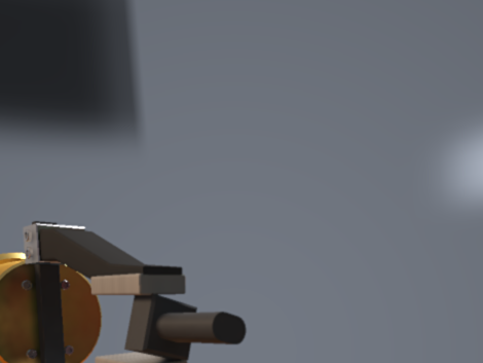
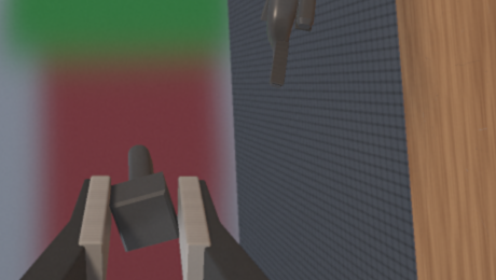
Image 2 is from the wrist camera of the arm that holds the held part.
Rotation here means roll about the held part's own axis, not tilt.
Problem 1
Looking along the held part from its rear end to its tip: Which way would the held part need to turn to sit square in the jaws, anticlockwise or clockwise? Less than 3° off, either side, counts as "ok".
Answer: clockwise
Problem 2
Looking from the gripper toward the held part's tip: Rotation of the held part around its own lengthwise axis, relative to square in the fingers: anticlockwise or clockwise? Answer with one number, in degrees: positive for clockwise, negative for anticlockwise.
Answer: -16
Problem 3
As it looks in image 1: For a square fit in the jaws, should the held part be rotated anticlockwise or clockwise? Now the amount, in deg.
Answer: 16° anticlockwise
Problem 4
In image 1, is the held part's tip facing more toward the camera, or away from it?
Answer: toward
